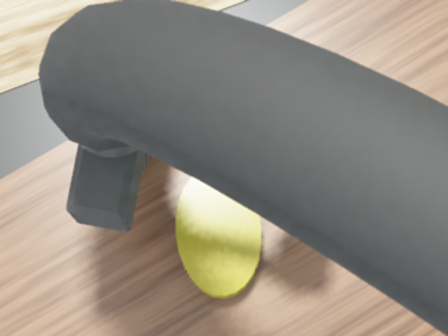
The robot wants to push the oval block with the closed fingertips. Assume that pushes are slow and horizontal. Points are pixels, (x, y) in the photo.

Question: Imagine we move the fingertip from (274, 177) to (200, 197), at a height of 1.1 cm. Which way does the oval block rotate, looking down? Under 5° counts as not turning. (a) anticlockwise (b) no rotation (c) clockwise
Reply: a
